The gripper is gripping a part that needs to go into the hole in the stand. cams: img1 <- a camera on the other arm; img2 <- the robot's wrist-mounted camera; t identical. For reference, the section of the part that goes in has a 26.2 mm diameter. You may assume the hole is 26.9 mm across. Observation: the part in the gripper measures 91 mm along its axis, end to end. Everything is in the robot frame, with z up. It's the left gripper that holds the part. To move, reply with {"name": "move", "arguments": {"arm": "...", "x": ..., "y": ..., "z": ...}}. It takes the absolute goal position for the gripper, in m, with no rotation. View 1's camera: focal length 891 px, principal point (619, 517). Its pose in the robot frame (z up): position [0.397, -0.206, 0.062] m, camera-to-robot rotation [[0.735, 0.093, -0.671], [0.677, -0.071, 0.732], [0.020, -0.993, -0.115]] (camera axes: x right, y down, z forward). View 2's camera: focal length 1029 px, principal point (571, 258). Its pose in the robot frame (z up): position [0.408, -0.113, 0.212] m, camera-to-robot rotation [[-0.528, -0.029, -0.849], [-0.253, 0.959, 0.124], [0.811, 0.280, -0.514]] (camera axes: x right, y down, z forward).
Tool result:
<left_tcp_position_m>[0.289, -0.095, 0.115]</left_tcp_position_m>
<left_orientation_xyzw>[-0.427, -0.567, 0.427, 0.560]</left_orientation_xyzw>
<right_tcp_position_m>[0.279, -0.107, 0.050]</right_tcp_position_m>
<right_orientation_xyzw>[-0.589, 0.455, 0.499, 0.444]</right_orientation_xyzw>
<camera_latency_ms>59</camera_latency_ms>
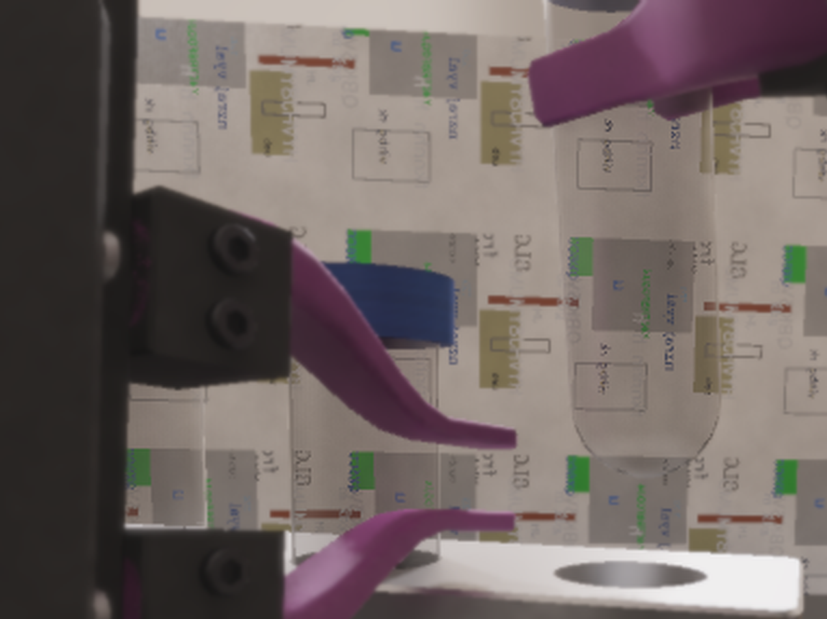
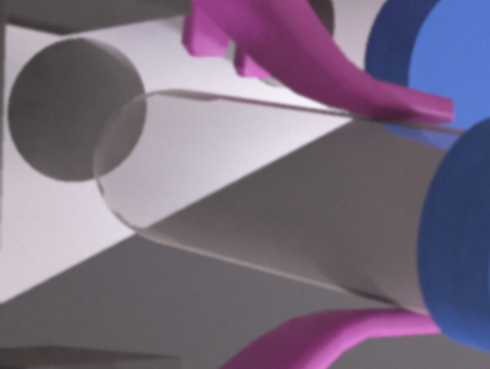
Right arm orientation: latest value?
[-0.589, 0.455, 0.499, 0.444]
